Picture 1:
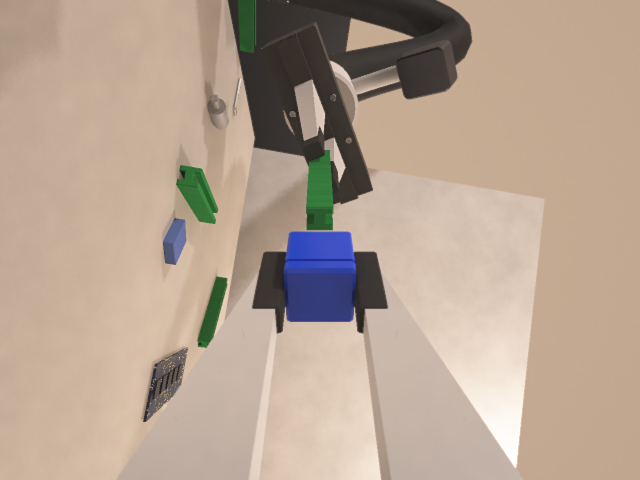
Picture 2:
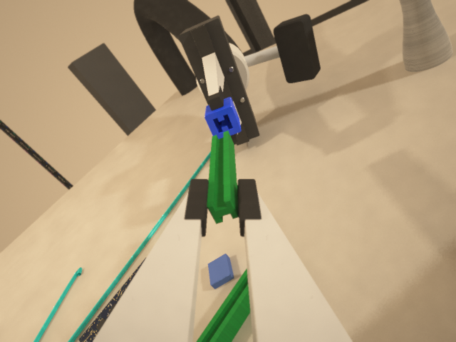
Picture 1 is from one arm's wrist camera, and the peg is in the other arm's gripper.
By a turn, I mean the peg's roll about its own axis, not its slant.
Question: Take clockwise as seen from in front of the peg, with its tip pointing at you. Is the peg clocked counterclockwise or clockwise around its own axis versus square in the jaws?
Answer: Clockwise
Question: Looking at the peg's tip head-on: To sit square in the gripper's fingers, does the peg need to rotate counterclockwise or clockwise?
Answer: Counterclockwise
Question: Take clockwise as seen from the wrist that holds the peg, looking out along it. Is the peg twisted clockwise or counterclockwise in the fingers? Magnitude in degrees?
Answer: 22° counterclockwise
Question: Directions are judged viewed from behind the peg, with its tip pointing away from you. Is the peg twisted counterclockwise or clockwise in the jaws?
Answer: Counterclockwise
